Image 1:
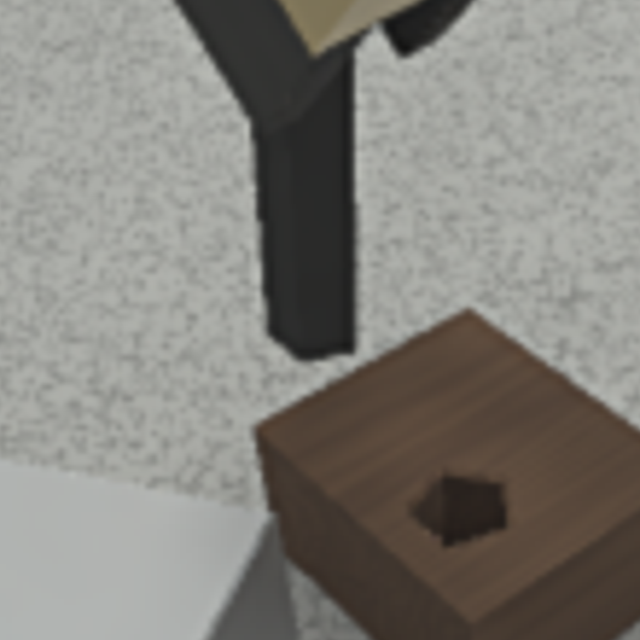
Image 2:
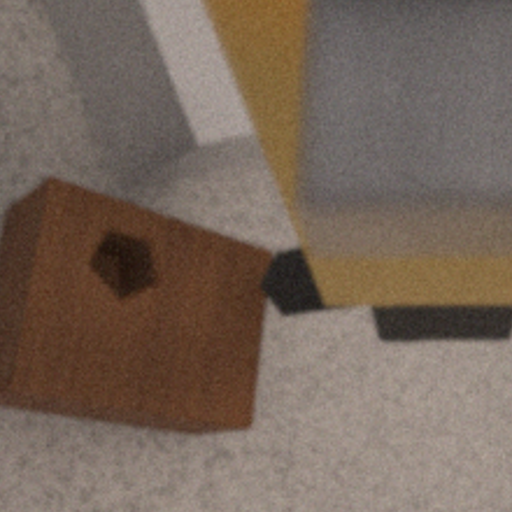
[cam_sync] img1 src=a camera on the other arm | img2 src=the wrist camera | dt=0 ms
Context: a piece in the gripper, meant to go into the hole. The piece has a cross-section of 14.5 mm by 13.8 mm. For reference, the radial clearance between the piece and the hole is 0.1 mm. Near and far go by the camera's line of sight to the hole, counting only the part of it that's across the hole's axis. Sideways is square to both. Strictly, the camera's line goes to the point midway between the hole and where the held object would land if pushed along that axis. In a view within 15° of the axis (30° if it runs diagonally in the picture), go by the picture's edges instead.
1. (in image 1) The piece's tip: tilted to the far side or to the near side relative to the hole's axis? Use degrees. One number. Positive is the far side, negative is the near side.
-2
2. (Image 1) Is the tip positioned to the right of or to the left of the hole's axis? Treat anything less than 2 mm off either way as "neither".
Left
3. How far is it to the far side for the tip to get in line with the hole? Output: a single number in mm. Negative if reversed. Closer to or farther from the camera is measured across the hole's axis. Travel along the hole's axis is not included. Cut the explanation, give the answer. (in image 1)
-25
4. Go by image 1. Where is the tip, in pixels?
[317, 337]
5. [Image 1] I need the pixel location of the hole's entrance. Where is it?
[461, 504]
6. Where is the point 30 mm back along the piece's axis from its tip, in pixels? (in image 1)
[309, 158]
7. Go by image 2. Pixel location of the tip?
[286, 284]
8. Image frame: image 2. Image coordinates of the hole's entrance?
[126, 262]
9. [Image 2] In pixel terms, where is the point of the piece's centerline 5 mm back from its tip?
[298, 282]
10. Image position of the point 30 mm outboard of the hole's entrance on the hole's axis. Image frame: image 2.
[195, 230]
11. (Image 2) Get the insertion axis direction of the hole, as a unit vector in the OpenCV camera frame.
[-0.70, 0.13, 0.70]
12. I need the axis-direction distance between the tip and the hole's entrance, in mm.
13 mm
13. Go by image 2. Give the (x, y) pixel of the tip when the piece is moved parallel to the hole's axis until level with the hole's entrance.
[255, 294]
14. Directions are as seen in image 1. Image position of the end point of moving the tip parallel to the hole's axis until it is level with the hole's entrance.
[326, 401]
